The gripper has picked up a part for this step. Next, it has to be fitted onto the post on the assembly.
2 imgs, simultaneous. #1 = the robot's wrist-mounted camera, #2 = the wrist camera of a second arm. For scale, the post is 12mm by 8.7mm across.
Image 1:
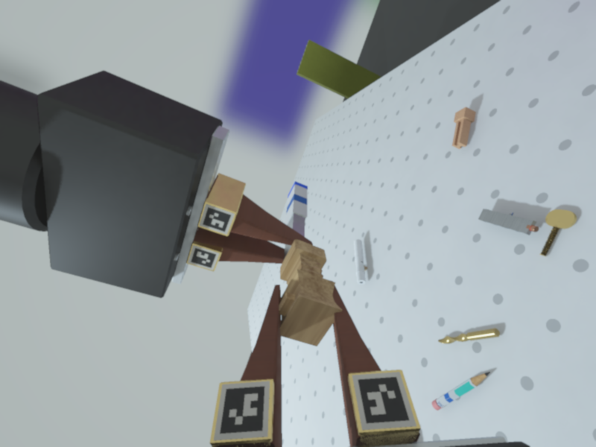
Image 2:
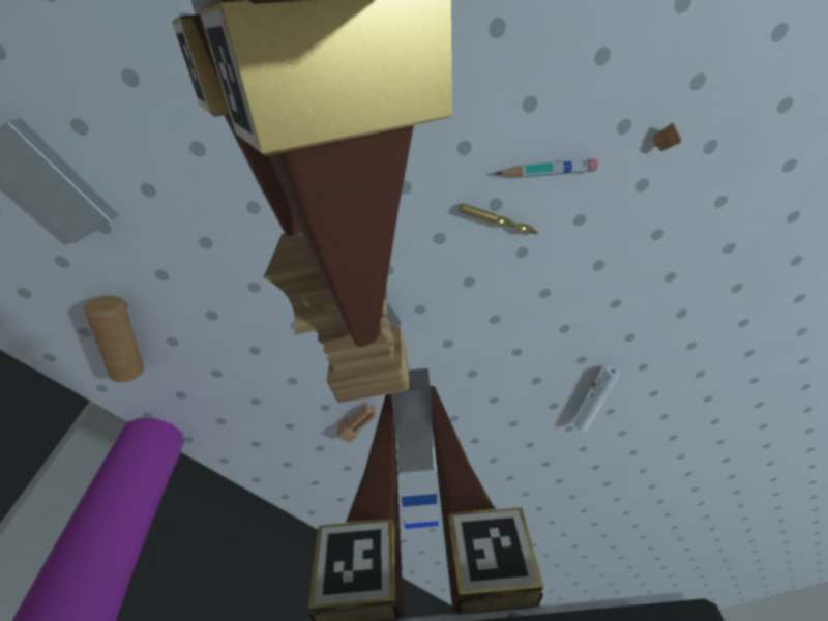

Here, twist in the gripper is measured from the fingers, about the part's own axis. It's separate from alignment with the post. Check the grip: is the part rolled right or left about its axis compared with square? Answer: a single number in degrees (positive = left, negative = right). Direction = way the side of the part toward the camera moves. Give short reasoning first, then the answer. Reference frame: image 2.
Across its leading end, its midline runs from (339, 380) to (408, 367)
Square in the fingers, that would run from (342, 392) to (403, 356)
So it's rolled about 29° left
Answer: 29
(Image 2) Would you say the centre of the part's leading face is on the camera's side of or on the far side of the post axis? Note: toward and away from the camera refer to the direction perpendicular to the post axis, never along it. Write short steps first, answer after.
Image 2: leading end at (373, 374), post at (410, 380)
Image 1: leading end at (302, 259), post at (293, 267)
Let g be the gap along the axis, d the offset away from image 2's camera, and s the offset to the right in image 2
s ≈ -10.8 mm
In image 2 it looks 2.7 mm out along the axis: 0.66 g + 0.75 d + 0.05 s = 2.7
In image 1 it looks 4.7 mm across the axis (right is positive): 0.95 d - 0.3 s = 4.7
Solving: g = 3.2 mm, d = 1.5 mm
Answer: far side
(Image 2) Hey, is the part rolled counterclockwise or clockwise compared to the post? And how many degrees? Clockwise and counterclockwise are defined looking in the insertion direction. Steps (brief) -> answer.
Across its leading end, its midline runs from (339, 380) to (408, 367)
Matched to the post, that would run from (339, 381) to (408, 367)
So it's rolled about 1° clockwise
Answer: clockwise, 1°
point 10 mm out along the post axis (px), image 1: (292, 280)
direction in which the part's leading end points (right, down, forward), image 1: [-0.05, -0.47, 0.88]
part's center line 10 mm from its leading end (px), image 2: (364, 351)
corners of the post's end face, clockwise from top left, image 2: (390, 371), (428, 368), (430, 389), (390, 392)
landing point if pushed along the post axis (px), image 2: (374, 381)
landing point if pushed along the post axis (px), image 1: (302, 255)
